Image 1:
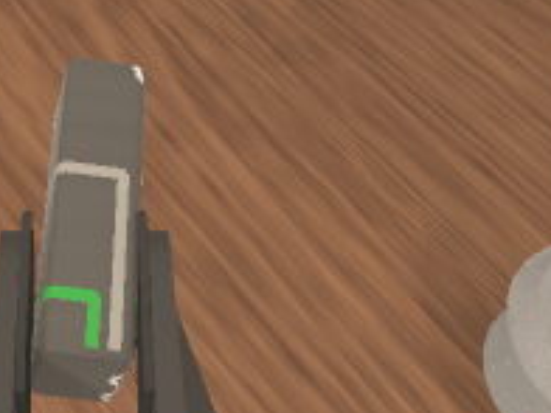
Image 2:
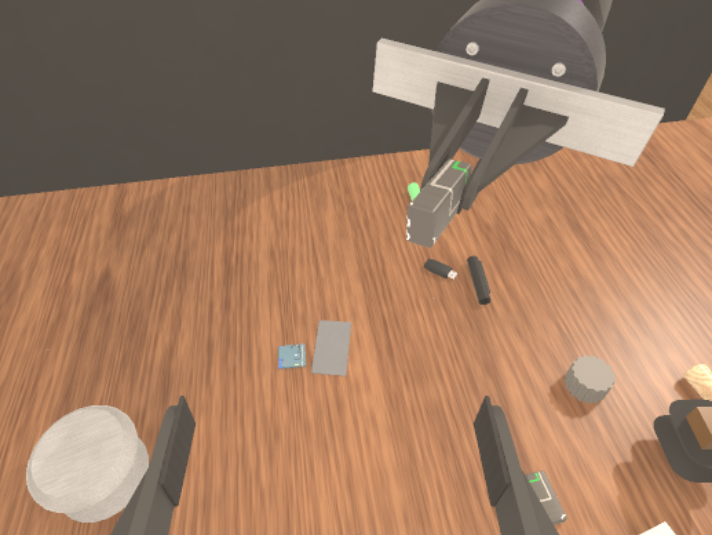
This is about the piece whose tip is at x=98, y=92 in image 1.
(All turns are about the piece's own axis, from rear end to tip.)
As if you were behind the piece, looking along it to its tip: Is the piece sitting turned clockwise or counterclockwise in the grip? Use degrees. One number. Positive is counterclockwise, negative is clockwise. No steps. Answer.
-8
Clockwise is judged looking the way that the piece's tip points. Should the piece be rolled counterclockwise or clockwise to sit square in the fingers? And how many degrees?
Counterclockwise, 8°
